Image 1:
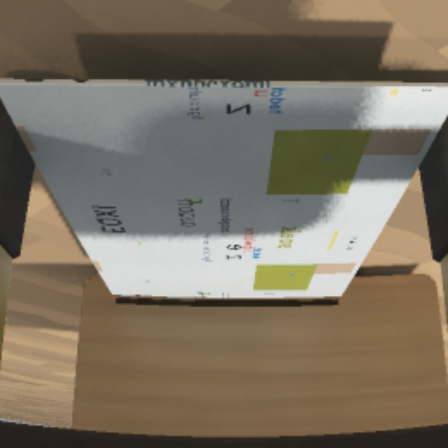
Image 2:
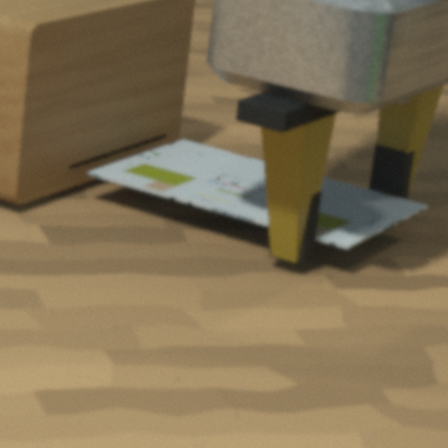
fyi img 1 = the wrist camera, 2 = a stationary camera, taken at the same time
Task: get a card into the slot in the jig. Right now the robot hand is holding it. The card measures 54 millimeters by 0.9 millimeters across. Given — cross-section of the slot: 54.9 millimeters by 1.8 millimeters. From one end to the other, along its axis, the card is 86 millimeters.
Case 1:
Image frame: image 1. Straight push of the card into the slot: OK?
Yes. It's lined up and straight, so slide it straight in.
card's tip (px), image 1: (226, 296)
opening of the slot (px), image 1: (227, 303)
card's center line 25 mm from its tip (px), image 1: (226, 262)
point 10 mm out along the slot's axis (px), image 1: (227, 292)
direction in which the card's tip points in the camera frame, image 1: [-0.02, 0.58, 0.82]
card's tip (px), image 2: (136, 156)
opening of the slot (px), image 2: (120, 151)
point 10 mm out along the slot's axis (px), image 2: (147, 159)
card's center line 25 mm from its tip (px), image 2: (207, 175)
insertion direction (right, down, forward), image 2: [-0.87, -0.24, 0.43]
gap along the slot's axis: 6 mm
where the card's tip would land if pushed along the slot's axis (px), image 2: (120, 151)
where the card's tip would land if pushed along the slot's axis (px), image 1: (226, 302)
